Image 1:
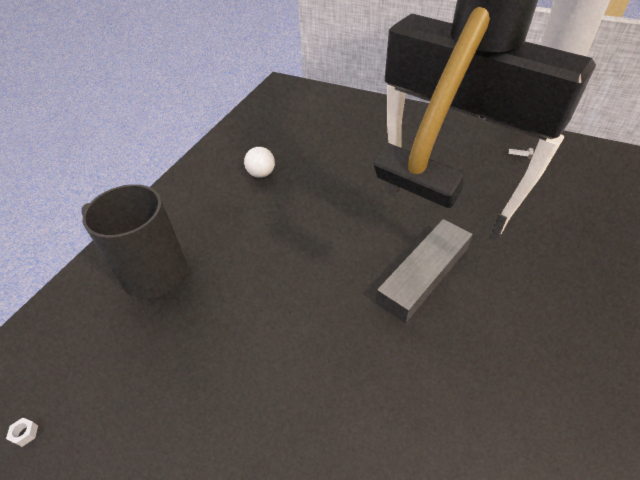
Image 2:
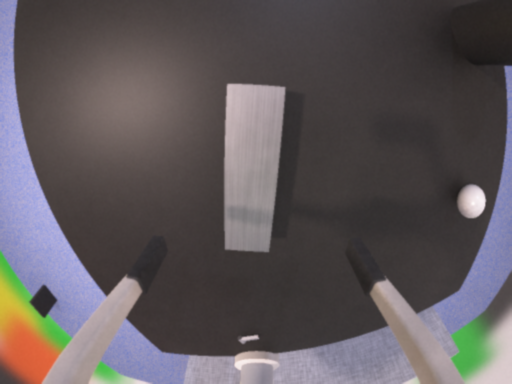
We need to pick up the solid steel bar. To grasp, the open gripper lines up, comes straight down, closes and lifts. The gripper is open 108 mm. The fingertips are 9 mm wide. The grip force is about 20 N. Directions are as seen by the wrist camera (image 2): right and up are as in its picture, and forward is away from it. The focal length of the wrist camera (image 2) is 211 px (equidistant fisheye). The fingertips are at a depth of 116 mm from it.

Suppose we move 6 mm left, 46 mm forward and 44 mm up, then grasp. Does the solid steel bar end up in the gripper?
Yes.
